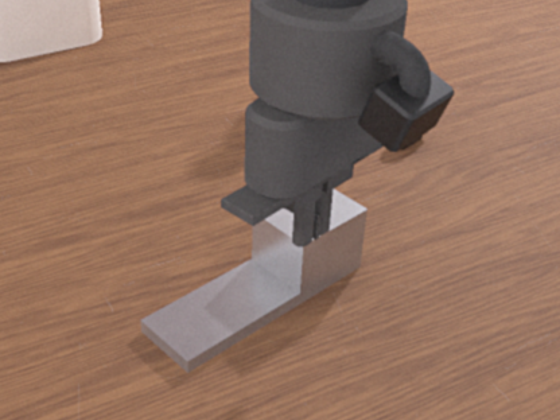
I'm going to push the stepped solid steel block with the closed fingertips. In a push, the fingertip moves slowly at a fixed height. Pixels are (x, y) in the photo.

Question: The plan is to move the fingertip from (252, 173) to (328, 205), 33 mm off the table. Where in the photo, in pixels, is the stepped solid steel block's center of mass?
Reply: (288, 256)

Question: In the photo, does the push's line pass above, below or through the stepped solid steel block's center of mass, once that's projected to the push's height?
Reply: Above it

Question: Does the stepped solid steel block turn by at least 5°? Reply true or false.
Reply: true
